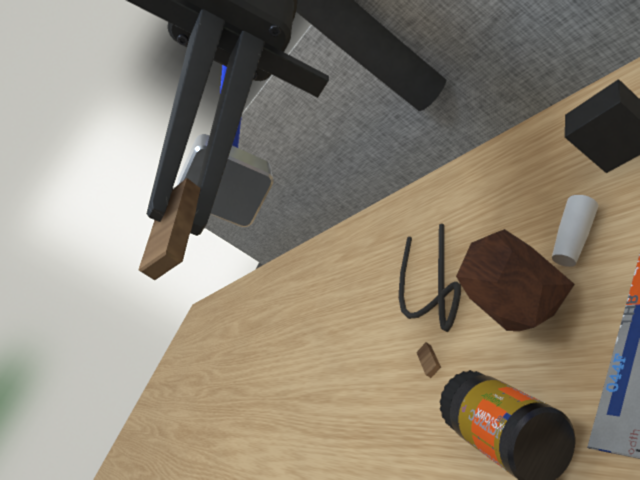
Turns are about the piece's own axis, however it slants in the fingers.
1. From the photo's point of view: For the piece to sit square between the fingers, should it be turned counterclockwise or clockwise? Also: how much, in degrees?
Counterclockwise, 20°
